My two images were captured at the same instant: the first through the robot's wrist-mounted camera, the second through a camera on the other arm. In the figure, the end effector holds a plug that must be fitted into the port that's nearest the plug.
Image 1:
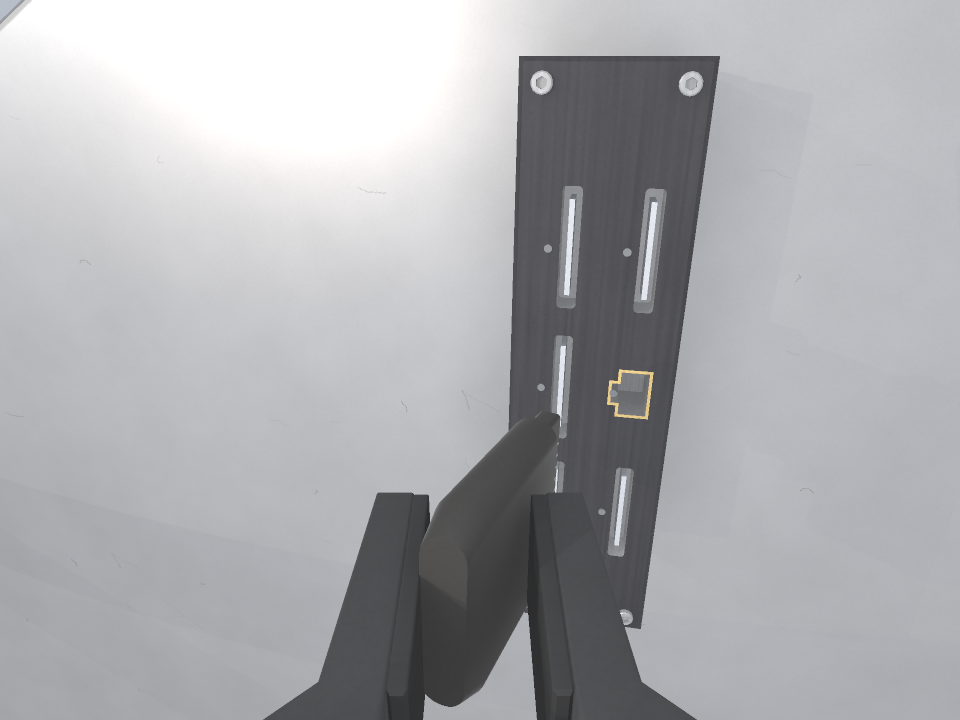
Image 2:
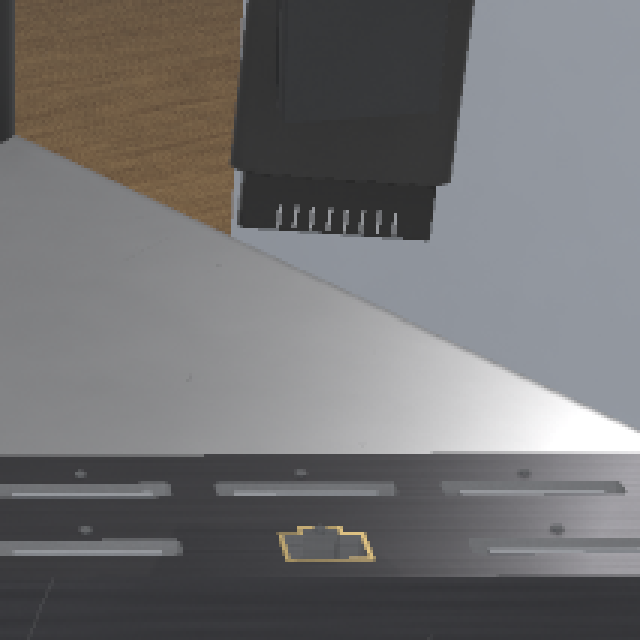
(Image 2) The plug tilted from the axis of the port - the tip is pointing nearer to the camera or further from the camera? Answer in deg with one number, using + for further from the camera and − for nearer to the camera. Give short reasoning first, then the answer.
If it were straight, the plug would be seen about 70° from end-on
It's seen about 84° from end-on
Its back end leans 84 - 70 = 14° further from the camera, so its tip points nearer to the camera
Final answer: -14
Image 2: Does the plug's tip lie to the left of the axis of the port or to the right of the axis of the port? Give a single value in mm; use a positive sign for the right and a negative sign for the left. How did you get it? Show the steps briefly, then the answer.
Tip at [332, 233], port at [306, 488]
Gap along the axis ≈ 45.8 mm
Pushed straight in, it lands at [312, 488]
Its miss has a component of 6.2 px to the right
Scale that way ≈ 6.08 px/mm
Offset = 6.2 / 6.08 = 1.0 mm
Final answer: +1.0
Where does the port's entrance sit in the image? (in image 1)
[560, 388]
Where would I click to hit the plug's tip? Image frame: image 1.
[545, 479]
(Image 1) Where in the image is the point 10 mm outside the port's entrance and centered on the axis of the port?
[557, 405]
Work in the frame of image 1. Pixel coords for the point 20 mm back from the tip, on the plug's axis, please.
[510, 529]
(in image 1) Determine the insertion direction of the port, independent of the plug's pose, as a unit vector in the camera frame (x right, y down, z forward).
[0.18, -0.38, 0.91]
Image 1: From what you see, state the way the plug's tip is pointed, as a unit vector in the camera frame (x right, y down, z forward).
[0.40, -0.28, 0.87]
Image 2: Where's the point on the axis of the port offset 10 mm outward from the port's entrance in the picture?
[310, 435]
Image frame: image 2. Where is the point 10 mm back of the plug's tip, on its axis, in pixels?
[339, 169]
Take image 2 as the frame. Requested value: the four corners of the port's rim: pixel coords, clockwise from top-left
[214, 482], [393, 481], [399, 495], [217, 496]
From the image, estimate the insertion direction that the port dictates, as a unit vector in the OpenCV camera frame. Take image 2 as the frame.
[0.03, 0.91, 0.42]
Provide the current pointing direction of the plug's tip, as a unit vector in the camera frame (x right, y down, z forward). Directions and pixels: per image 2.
[-0.07, 0.98, 0.21]
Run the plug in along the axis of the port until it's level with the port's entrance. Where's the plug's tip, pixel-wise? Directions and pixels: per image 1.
[560, 385]
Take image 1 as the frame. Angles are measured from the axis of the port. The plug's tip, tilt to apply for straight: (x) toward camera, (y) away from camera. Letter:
x
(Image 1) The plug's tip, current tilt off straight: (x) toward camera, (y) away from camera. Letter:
y
